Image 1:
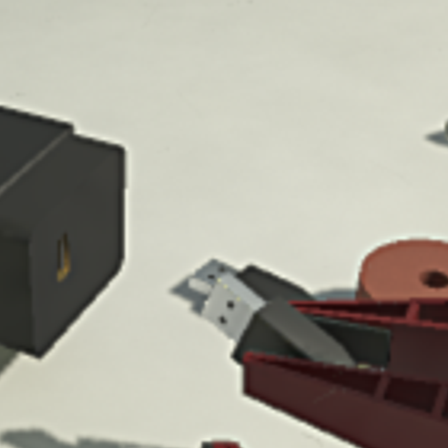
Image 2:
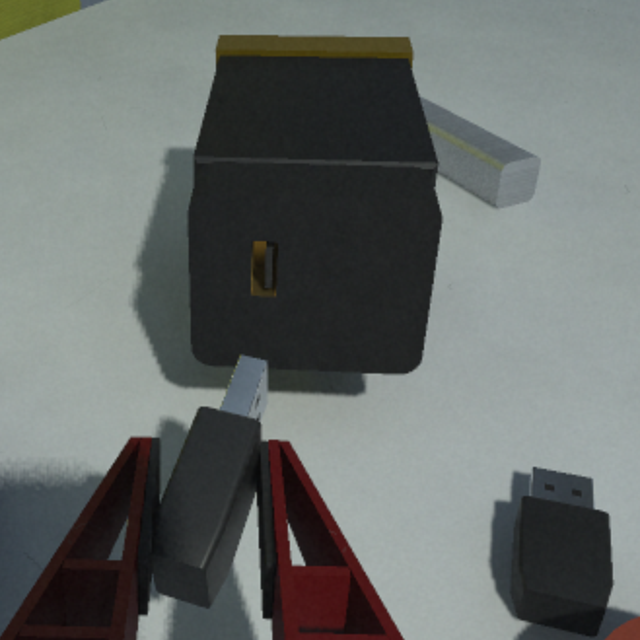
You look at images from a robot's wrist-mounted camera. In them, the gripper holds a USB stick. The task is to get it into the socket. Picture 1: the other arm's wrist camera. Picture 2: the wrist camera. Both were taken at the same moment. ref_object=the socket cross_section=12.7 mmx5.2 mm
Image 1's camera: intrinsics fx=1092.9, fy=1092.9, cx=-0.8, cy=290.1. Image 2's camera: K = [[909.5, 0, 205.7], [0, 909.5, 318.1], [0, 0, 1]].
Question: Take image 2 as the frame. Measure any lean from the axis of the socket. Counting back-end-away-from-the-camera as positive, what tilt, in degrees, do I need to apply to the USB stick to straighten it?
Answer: -18.3 degrees
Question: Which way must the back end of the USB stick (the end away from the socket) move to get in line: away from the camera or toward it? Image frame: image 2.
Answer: Toward it
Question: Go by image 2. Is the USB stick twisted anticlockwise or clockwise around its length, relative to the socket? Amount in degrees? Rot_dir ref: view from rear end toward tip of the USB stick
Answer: Clockwise, 1.6°
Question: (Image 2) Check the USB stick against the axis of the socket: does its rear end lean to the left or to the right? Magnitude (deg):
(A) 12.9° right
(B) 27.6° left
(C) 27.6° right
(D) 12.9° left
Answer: D
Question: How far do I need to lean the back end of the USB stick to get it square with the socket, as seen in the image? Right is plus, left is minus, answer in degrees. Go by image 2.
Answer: 12.9°
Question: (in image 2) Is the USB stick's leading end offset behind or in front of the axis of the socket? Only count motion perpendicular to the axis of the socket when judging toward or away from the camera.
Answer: In front
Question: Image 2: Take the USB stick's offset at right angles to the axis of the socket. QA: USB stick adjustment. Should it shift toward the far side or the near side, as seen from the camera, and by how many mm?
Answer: Far side, 3.2 mm
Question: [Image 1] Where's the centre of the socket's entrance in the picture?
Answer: x=63, y=256
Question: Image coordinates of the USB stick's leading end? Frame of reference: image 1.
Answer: x=214, y=292
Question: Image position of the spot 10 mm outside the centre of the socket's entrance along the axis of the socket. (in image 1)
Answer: x=98, y=267
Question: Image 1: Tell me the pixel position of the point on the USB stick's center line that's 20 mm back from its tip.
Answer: x=280, y=348
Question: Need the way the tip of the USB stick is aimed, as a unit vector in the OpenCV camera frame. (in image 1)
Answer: [-0.67, -0.63, 0.40]
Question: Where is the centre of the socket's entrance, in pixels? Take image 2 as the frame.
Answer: x=264, y=269
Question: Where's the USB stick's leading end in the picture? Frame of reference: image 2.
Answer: x=254, y=378
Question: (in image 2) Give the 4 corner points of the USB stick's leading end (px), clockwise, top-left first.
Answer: x=240, y=353, x=268, y=359, x=267, y=402, x=242, y=396
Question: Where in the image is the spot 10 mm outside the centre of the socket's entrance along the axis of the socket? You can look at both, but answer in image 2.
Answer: x=262, y=296
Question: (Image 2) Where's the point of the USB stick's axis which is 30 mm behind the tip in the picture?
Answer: x=193, y=544
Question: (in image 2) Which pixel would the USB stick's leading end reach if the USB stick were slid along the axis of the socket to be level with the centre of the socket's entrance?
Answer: x=264, y=255
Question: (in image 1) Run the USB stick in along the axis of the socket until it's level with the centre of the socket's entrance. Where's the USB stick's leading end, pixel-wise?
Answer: x=62, y=246
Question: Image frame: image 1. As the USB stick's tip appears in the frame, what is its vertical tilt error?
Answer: Tip tilted up
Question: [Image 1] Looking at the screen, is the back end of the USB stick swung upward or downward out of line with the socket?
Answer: downward
